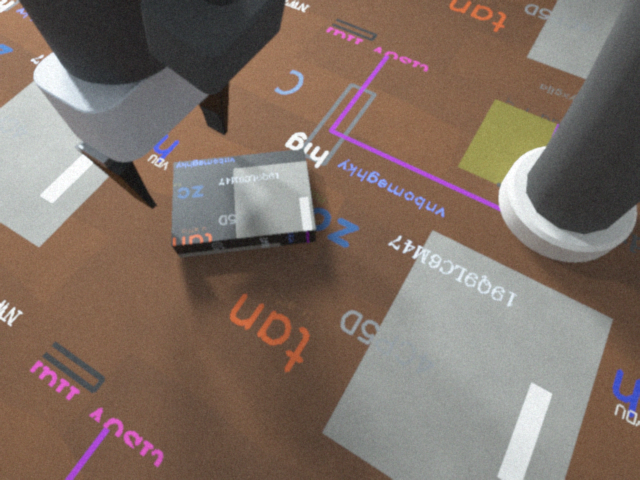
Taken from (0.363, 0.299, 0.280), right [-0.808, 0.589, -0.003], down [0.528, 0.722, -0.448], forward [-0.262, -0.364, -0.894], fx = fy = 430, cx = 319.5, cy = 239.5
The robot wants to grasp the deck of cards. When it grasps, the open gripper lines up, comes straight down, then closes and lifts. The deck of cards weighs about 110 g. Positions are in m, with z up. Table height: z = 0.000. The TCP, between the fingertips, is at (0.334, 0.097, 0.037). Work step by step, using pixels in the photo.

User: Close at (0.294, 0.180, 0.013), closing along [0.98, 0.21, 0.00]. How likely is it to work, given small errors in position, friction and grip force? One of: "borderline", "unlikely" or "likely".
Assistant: Open fingertips: (266, 270) and (334, 204)
Their height above the table: 0.013 m
Way in: clear.
The fingers overlap it by 0.007 m from their tips.
They only catch its edge, so the first finger pushes it aside.
Answer: unlikely
